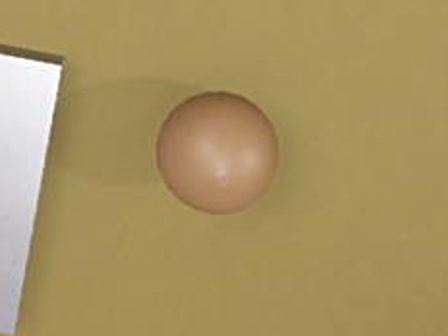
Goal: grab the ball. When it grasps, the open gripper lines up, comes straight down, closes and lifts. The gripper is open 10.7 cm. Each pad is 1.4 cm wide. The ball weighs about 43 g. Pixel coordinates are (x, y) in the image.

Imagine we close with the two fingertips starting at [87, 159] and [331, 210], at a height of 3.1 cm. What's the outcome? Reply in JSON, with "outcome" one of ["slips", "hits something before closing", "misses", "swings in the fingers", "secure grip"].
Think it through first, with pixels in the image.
Way in: clear.
The fingers overlap it by 2.0 cm from their tips.
Width at the pads: 4.7 cm
Once gripped, the pads press on it about 20° from head-on.
Weight: about 43 g
Center of mass: [217, 151], 1.4 cm horizontally from the middle of where it's gripped
The pads can hold that.
Answer: {"outcome": "secure grip"}
